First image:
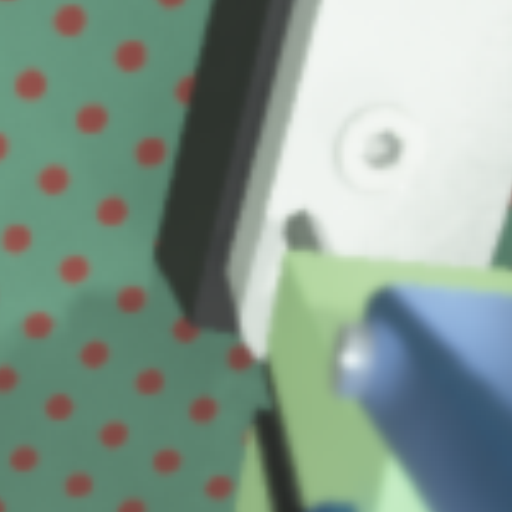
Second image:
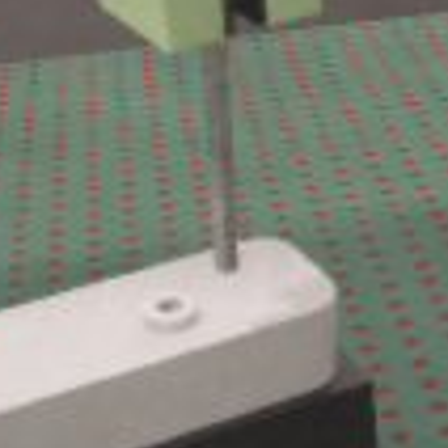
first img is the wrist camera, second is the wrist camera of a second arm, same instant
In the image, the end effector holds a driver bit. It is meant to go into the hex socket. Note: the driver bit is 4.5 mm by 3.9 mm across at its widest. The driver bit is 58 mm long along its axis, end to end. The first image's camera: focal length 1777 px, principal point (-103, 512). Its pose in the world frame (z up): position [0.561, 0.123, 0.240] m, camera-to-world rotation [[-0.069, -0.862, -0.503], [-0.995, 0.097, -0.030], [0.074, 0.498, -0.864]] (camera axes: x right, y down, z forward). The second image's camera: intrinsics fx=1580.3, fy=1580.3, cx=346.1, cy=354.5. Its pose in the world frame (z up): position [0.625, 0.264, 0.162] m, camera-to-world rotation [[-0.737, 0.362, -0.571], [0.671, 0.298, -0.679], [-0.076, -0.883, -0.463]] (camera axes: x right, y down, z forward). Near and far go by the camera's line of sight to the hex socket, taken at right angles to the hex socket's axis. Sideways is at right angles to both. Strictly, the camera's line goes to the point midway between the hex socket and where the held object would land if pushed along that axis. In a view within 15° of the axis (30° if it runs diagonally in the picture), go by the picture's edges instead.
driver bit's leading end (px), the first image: (301, 225)
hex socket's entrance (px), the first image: (382, 151)
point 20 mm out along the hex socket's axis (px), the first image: (414, 209)
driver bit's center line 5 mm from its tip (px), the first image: (307, 241)
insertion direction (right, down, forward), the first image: [0.07, -0.48, 0.87]
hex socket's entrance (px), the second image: (168, 304)
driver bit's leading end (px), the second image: (226, 268)
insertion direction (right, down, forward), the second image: [0.00, 0.82, 0.57]
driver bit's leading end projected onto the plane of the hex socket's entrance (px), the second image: (229, 317)
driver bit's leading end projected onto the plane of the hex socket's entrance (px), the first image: (290, 197)
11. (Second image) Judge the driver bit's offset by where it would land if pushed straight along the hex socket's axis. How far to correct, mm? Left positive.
10.1 mm
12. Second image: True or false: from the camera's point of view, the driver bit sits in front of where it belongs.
True
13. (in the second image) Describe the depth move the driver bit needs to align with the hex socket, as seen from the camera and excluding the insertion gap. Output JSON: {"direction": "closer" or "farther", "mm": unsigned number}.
{"direction": "farther", "mm": 5.3}
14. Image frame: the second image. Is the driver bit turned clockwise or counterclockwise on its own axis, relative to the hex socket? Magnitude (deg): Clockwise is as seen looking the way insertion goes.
Can't tell exactly from this view: probably between 21° clockwise and 11° counterclockwise. I'd look again from closer, or from another side.
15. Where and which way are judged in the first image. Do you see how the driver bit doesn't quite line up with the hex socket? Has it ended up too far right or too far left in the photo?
It's ended up too far left.
